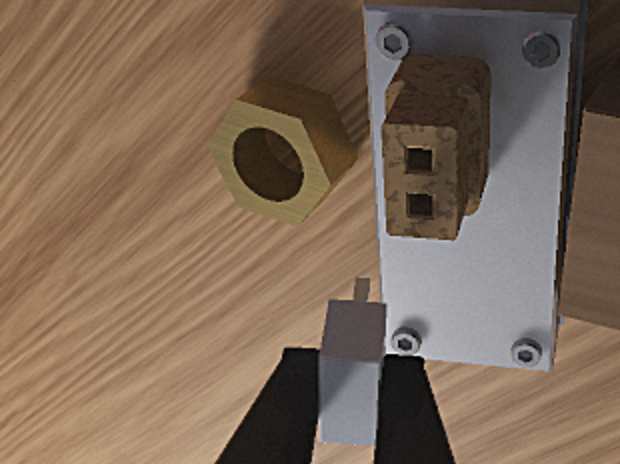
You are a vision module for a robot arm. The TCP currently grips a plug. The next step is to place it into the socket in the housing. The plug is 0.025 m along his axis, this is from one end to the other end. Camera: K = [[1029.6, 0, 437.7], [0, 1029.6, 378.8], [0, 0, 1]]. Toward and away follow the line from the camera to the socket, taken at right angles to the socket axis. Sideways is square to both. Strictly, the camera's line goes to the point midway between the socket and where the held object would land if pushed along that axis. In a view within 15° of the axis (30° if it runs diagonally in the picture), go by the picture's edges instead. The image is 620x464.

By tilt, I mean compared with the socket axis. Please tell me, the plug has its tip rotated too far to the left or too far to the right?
Too far to the left.

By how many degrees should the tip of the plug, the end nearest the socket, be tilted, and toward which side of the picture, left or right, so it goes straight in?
9° to the right

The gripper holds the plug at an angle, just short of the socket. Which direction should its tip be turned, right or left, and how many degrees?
Right, 9 degrees

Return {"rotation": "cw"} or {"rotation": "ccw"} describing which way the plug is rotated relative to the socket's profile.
{"rotation": "cw"}

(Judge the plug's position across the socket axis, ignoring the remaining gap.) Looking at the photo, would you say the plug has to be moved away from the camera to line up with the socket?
No

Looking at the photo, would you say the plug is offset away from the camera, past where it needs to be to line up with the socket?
Yes

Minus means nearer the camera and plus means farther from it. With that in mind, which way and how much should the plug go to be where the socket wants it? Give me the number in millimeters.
-21.3 mm

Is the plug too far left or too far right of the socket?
left

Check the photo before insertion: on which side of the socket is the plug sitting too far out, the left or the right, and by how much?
The left, 1.4 mm

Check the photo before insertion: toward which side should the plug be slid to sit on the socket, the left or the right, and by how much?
The right, 1.4 mm
